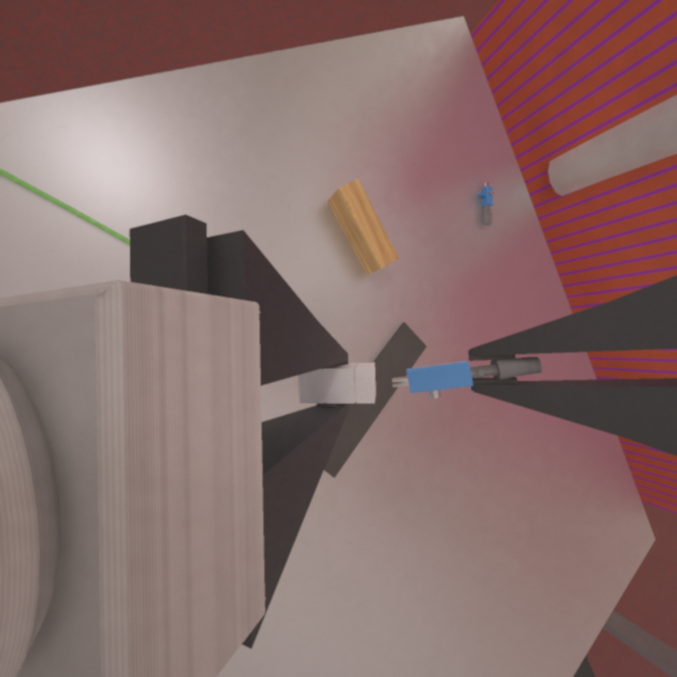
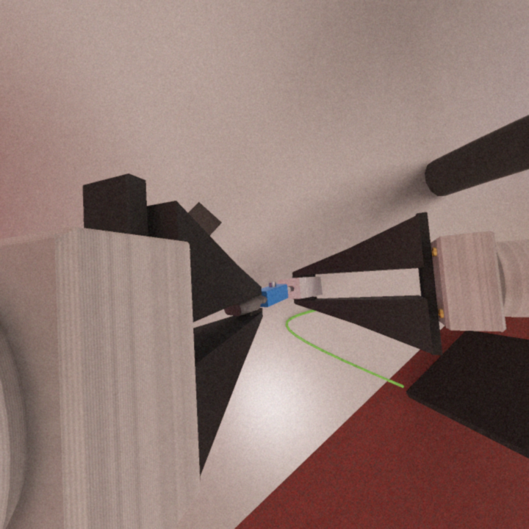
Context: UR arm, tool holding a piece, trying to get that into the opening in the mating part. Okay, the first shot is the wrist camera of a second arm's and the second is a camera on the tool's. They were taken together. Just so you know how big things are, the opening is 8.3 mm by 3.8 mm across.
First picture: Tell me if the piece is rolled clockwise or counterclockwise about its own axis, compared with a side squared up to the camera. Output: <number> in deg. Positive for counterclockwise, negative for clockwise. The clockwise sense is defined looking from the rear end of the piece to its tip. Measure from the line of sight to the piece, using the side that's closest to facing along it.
5

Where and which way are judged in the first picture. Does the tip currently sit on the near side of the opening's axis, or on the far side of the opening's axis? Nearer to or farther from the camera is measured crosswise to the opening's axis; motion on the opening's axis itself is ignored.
near side

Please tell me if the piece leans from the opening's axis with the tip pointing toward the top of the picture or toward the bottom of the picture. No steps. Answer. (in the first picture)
down

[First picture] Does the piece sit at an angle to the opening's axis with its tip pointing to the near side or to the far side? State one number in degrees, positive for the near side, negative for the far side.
-6

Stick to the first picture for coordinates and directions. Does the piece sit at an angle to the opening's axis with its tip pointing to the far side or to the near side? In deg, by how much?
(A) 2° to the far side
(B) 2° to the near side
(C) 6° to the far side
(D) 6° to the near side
C
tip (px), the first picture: (393, 382)
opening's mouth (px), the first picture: (374, 381)
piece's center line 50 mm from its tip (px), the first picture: (522, 366)
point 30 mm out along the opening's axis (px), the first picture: (446, 380)
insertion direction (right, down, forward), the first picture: [-0.99, 0.03, 0.15]
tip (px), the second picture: (285, 289)
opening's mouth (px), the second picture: (289, 288)
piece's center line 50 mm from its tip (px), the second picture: (238, 307)
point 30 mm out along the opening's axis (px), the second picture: (261, 292)
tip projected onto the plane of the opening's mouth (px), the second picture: (292, 288)
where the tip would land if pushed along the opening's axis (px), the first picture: (374, 382)

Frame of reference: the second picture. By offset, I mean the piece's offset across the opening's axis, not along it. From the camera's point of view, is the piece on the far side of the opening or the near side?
The near side

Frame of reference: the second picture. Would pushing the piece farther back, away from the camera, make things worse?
No
